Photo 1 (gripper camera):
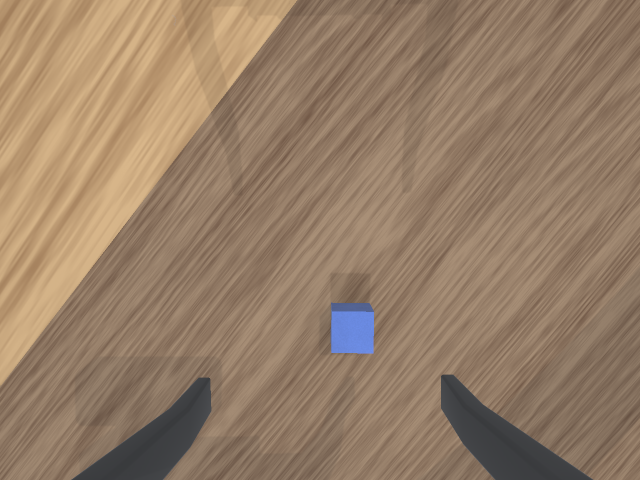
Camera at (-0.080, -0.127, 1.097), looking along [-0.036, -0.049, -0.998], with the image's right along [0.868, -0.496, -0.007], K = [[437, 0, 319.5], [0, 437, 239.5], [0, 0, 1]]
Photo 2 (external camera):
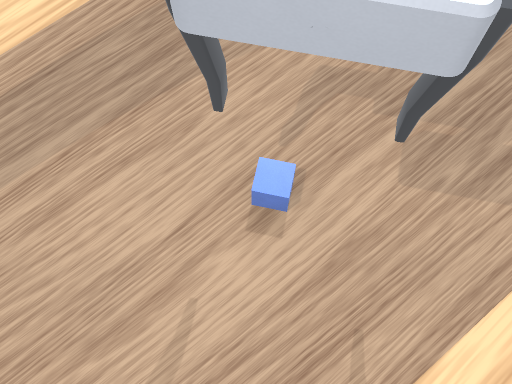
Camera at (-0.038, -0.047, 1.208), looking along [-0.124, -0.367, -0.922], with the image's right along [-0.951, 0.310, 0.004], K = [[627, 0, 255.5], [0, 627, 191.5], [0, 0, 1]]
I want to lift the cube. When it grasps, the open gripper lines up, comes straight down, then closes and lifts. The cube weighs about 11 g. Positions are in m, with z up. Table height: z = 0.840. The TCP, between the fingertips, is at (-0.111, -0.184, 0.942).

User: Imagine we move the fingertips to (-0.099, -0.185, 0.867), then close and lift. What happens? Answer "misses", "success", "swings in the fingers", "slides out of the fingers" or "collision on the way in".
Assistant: misses

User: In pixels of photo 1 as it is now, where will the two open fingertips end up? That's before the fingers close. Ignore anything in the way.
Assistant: (268, 327) and (425, 325)

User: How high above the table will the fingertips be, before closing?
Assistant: 0.027 m

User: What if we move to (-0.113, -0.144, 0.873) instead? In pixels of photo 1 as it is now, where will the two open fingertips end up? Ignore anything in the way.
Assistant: (203, 276) and (365, 273)

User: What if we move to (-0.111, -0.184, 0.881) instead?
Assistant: (241, 345) and (408, 343)

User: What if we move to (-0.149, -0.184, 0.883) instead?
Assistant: (176, 382) and (343, 380)

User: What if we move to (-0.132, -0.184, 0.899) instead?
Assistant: (196, 378) and (377, 376)

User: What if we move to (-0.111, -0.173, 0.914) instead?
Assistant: (213, 345) and (410, 343)

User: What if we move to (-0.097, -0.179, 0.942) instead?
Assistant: (236, 362) and (468, 359)

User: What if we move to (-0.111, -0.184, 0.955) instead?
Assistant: (200, 411) and (451, 408)
